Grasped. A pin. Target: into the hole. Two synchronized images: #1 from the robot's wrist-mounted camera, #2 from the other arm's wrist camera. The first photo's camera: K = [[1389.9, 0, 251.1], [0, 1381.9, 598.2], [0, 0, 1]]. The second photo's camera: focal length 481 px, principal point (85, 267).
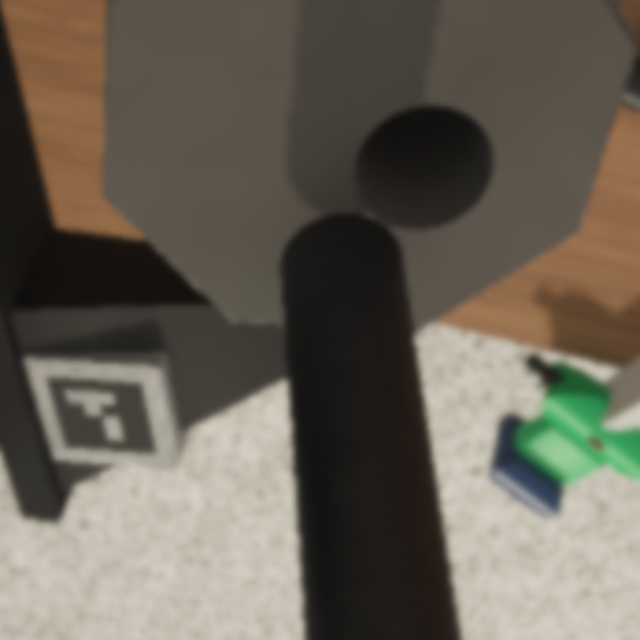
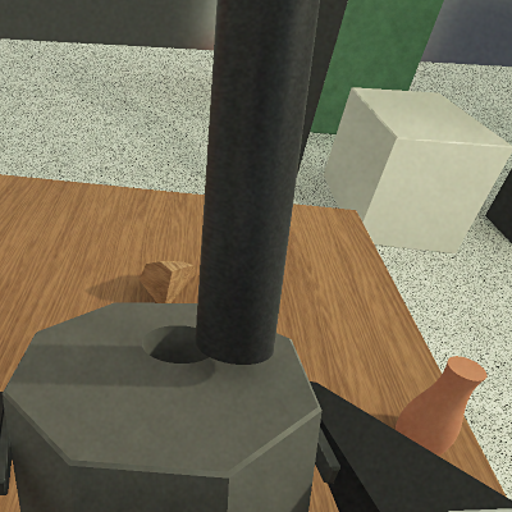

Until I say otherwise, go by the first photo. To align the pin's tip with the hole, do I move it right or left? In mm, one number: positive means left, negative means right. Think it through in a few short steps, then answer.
Tip at (341, 265), hole at (423, 169)
Gap along the axis ≈ 4.1 mm
Pushed straight in, it lands at (338, 240)
Its miss has a component of 94.8 px left
Scale that way ≈ 10.42 px/mm
Offset = 94.8 / 10.42 = 9.1 mm
Answer: -9.1
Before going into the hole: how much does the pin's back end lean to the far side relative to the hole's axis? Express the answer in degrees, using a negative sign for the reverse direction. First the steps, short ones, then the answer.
If it were straight, the pin would be seen about 35° from end-on
It's seen about 38° from end-on
Its back end leans 38 - 35 = 3° to the far side, so its tip points to the near side
Answer: 3
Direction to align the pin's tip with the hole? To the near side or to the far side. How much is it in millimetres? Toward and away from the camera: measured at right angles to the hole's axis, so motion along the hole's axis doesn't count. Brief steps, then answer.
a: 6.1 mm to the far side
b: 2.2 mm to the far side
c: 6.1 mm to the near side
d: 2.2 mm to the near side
The first photo: tip at (341, 265), hole at (423, 169)
The second photo: tip at (233, 344), hole at (179, 343)
Let g be the gap along the axis, d the offset away from the first photo's camera, and s the offset to the right in the first photo
s ≈ -9.1 mm
In the first photo it looks 6.9 mm out along the axis: 0.53 g + 0.85 d + 0.05 s = 6.9
In the second photo it looks 0.1 mm out along the axis: 0.86 g + 0.15 d + 0.48 s = 0.1
Solving: g = 4.1 mm, d = 6.1 mm
Answer: c
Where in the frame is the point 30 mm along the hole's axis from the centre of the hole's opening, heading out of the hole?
(462, 370)
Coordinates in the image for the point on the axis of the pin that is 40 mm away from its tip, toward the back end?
(376, 579)
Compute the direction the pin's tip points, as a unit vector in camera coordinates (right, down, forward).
[-0.03, -0.78, 0.63]
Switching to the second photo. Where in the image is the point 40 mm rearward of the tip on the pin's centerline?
(259, 73)
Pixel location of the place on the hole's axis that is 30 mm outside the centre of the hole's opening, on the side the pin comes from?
(179, 175)
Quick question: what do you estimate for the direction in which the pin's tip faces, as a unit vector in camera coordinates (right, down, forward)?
[0.03, 0.93, 0.36]
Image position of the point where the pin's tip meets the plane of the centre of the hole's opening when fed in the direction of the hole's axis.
(232, 366)
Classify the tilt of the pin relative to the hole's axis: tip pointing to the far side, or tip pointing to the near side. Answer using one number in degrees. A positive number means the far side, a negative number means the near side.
-1
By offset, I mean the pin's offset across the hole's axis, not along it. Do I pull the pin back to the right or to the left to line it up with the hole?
left
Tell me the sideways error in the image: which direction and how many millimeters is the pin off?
Right, 8.9 mm
